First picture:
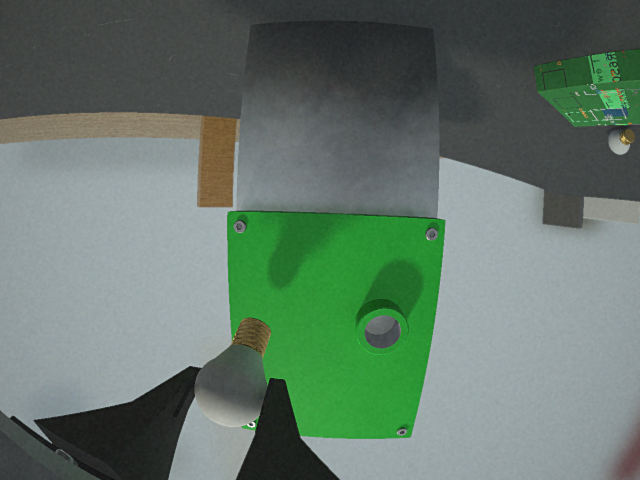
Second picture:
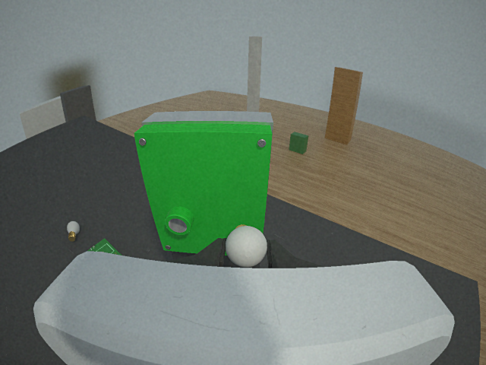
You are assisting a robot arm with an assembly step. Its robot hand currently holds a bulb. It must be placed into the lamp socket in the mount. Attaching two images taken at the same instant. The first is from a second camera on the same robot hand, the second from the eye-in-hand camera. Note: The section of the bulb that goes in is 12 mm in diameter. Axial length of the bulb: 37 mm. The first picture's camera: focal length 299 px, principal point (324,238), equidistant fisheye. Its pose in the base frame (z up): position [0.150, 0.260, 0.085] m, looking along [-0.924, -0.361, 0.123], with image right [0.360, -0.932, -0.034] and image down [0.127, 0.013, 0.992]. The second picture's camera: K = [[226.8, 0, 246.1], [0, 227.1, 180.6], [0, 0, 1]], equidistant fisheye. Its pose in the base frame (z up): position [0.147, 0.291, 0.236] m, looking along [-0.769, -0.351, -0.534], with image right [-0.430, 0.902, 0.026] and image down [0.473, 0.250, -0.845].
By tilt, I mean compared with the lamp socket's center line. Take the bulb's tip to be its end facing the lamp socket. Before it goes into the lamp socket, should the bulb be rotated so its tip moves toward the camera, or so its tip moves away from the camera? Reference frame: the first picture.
It should be rotated so its tip moves away from the camera.

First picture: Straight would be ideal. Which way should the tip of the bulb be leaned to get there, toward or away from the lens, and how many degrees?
Away from the lens, 29°

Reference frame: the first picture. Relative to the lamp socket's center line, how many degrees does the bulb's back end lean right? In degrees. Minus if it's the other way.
-2

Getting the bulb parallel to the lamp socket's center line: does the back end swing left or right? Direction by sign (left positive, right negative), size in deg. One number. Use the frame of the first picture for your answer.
-2

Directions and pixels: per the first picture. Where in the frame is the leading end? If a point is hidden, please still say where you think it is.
(256,327)

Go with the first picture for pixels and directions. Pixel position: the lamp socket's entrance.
(382,332)

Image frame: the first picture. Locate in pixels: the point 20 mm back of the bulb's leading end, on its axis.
(237,375)

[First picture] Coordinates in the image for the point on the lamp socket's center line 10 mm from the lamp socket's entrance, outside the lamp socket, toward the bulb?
(386,345)

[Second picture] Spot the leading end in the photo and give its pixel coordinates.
(242,233)

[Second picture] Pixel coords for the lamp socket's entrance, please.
(177,225)

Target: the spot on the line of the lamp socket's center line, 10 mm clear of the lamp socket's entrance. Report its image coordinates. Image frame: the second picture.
(173,236)

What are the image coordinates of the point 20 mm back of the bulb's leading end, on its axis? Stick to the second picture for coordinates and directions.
(245,243)

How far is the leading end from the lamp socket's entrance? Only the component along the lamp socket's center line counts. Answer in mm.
2.8 mm

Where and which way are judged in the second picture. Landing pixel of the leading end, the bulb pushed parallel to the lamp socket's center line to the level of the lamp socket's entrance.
(242,230)

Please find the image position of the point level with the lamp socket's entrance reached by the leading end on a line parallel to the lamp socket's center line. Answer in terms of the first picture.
(258,324)

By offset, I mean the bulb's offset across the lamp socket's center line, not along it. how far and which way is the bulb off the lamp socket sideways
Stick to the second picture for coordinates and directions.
43.8 mm right

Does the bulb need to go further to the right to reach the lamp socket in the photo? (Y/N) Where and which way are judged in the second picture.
N
